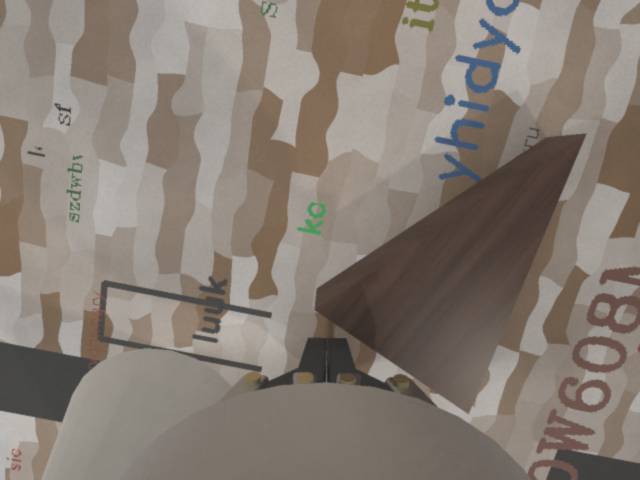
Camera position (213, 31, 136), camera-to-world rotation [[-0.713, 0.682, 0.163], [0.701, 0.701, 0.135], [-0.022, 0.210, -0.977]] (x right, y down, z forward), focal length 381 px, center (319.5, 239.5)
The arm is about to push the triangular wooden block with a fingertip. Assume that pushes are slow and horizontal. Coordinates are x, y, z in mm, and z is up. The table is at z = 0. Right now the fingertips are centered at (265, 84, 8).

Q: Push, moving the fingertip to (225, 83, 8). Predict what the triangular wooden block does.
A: It slides, and turns clockwise by about 15° (seen from above).

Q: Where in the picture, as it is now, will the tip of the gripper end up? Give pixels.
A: (405, 289)

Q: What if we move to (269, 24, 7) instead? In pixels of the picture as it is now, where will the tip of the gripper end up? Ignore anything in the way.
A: (201, 257)
